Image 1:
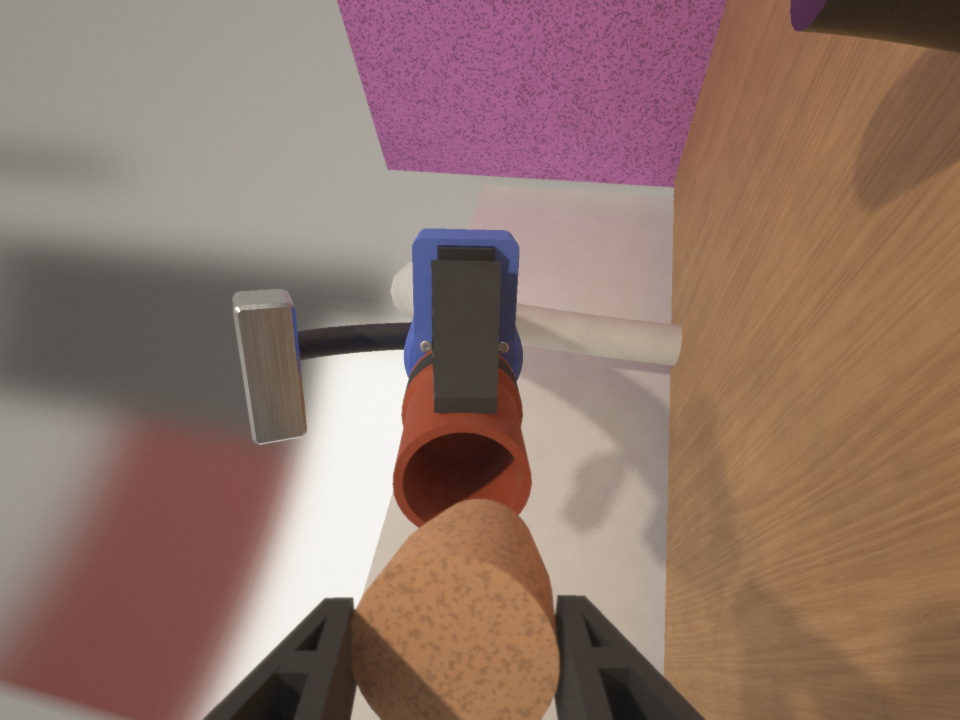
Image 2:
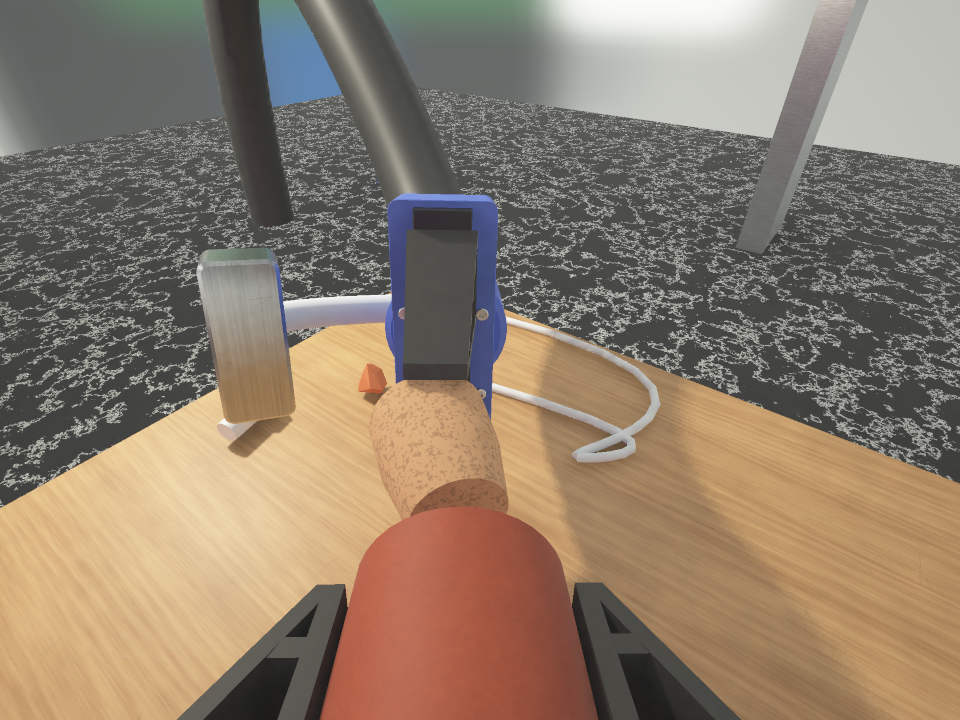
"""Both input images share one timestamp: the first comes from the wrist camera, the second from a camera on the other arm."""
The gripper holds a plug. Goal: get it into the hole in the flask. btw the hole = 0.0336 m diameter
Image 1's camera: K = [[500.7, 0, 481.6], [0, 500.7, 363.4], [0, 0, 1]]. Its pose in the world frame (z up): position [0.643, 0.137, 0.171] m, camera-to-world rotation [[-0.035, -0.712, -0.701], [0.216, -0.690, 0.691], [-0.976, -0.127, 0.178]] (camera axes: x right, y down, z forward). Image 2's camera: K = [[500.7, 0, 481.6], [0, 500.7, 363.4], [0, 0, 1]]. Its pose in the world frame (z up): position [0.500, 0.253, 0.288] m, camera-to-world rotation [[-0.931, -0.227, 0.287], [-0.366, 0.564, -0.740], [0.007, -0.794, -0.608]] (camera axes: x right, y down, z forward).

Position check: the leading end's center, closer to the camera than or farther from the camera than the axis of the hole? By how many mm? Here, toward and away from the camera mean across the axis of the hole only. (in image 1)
closer, 0.3 mm
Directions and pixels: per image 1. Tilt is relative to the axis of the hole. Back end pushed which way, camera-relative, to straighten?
Away from the camera.
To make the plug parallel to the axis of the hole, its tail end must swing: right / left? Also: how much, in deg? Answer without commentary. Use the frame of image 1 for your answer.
right, 10°
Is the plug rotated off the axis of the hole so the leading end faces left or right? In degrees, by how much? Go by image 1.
right, 10°
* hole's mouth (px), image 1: (462, 484)
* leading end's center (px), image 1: (481, 550)
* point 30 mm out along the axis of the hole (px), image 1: (462, 564)
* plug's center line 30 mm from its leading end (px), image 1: (457, 632)
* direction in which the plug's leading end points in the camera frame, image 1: [0.14, -0.11, 0.99]
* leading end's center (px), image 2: (459, 516)
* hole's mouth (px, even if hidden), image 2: (460, 591)
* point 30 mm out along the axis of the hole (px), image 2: (461, 491)
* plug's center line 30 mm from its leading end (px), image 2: (432, 434)
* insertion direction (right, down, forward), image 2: [0.03, 0.39, -0.92]
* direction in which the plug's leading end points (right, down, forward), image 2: [0.29, 0.54, -0.79]
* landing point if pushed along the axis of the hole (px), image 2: (458, 608)
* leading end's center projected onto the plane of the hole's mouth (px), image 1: (478, 483)
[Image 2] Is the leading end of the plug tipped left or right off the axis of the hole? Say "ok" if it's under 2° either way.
right
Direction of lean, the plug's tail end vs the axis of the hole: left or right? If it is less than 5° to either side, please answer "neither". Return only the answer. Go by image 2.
left
